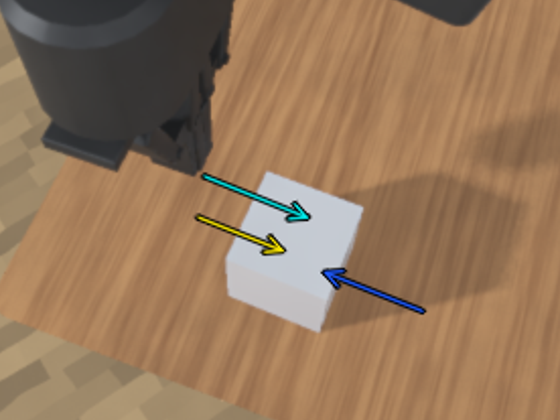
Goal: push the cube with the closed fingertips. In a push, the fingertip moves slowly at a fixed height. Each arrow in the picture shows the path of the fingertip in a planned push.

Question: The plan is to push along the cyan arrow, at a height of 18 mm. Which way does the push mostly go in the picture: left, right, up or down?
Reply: right

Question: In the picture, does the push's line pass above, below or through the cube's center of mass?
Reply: Above it

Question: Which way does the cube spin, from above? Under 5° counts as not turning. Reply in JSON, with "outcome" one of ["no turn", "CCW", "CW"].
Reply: {"outcome": "CW"}
